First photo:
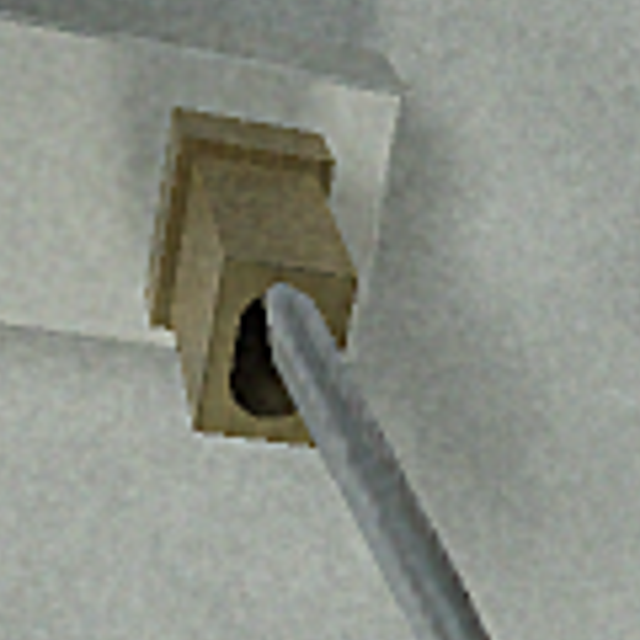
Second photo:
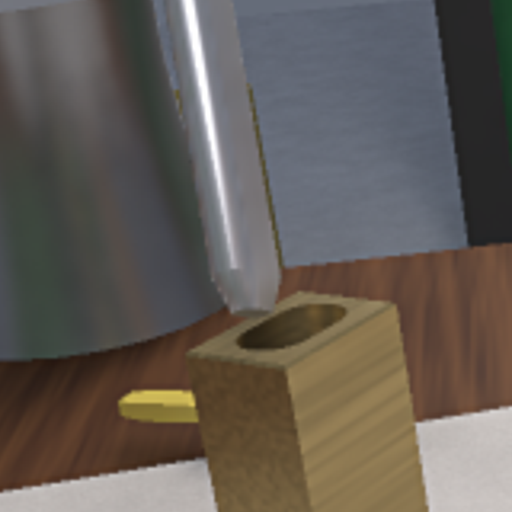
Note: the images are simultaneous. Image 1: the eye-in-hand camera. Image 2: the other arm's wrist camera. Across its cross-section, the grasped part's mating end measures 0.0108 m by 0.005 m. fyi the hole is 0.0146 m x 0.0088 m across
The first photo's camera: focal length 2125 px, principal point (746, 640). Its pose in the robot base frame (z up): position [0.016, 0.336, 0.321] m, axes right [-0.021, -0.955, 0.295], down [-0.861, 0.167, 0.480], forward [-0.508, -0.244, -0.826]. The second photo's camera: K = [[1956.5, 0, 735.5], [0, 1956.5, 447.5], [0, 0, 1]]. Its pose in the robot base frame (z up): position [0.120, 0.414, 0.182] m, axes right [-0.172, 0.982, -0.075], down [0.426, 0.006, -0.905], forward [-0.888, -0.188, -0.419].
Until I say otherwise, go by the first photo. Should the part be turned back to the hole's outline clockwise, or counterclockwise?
clockwise
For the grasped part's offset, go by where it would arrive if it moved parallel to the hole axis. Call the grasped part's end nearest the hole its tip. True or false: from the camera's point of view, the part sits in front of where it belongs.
True
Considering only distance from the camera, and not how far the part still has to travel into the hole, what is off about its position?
It is too close to the camera
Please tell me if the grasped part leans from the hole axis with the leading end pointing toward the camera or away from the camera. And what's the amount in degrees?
29° toward
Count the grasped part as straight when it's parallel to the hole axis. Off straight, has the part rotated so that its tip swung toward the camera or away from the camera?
Toward the camera
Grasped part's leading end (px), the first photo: (279, 305)
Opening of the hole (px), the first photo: (276, 356)
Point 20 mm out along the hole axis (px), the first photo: (299, 431)
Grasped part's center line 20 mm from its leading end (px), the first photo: (354, 448)
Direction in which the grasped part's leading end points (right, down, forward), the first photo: [-0.46, -0.77, 0.44]
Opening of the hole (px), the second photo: (292, 326)
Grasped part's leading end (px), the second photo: (252, 313)
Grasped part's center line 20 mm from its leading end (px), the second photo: (221, 133)
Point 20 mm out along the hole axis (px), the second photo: (260, 153)
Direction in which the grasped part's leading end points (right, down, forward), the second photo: [0.19, 0.98, -0.08]
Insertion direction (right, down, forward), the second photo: [0.07, 0.90, 0.42]
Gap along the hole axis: 4 mm
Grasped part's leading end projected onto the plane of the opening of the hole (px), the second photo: (260, 351)
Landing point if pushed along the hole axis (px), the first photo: (275, 290)
